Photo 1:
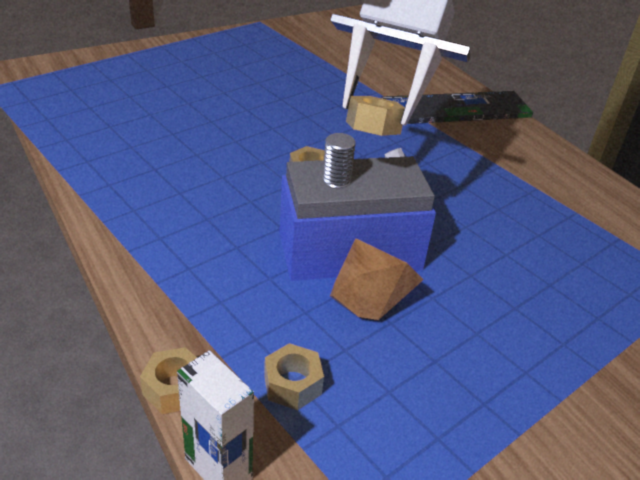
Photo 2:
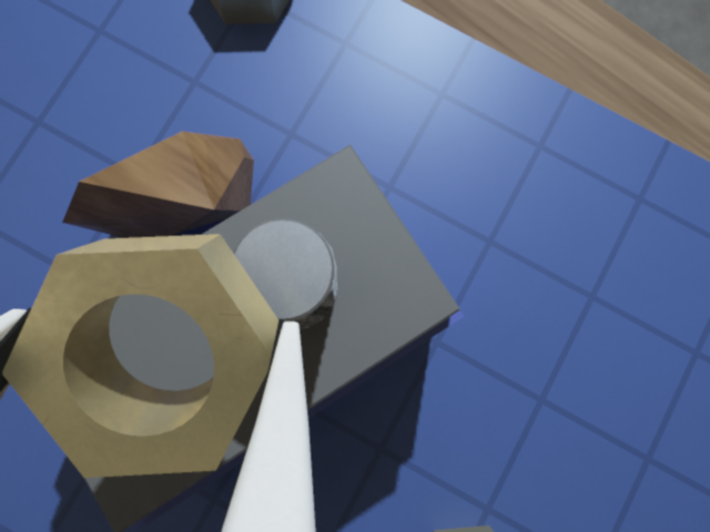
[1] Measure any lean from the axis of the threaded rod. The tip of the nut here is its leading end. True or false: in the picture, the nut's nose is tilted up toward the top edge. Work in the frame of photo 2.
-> True
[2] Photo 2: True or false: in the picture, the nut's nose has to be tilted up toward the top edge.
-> False
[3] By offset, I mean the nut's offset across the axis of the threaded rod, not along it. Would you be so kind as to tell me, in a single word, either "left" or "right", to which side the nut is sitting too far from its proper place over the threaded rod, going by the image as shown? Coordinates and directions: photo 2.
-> left
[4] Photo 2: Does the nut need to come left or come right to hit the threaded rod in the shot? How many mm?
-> Right, 21 mm
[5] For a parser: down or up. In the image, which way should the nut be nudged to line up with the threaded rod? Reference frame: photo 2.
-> up
